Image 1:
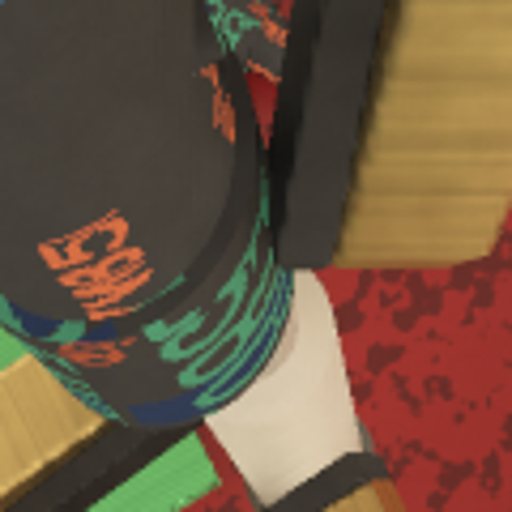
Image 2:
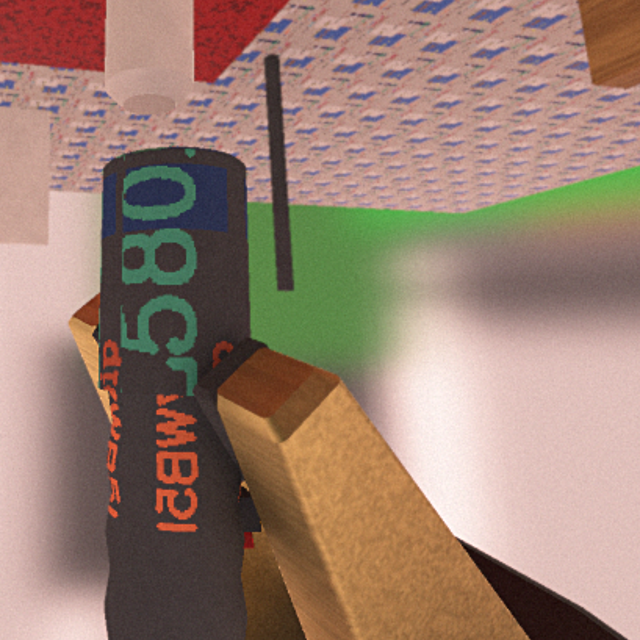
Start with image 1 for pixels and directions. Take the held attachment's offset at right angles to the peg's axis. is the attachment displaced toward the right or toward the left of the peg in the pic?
toward the left
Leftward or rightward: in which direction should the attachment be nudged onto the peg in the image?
Rightward
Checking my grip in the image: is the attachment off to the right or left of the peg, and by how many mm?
Left, 3.6 mm
